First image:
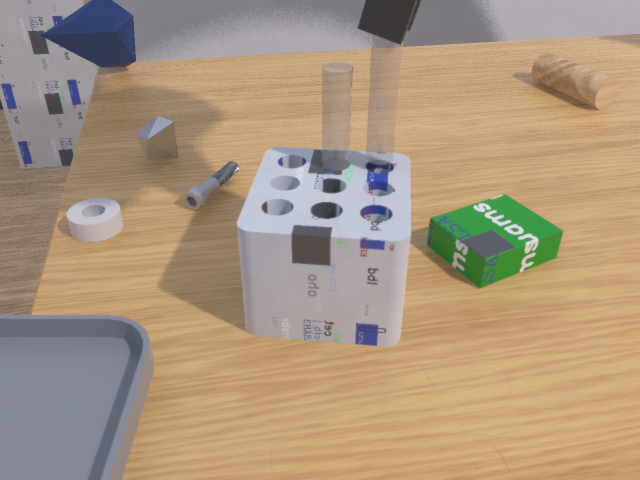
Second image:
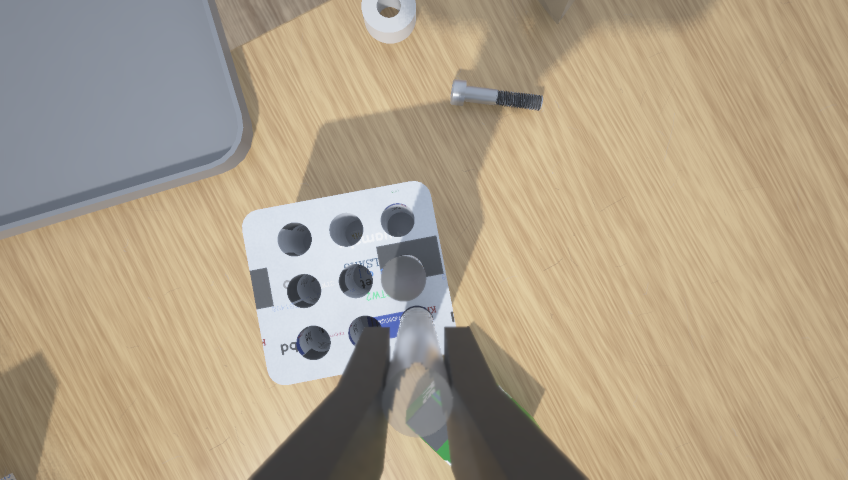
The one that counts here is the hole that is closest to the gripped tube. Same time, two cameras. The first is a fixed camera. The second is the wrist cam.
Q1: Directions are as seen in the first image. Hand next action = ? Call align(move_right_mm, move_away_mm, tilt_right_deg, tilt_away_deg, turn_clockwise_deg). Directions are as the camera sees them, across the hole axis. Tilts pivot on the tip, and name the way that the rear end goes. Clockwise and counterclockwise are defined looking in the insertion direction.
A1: align(0.2, 0.0, 0, 0, 0)
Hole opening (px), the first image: [379, 166]
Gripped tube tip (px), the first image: [379, 159]
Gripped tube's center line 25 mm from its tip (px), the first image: [383, 106]
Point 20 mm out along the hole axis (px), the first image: [382, 125]
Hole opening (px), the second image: [416, 322]
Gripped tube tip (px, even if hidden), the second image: [417, 323]
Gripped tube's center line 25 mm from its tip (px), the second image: [417, 337]
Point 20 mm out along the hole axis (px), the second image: [417, 332]
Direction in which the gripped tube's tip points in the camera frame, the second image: [-0.02, 0.03, 1.00]
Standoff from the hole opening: 4 mm
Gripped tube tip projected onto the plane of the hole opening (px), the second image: [417, 322]
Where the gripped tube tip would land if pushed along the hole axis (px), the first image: [379, 166]
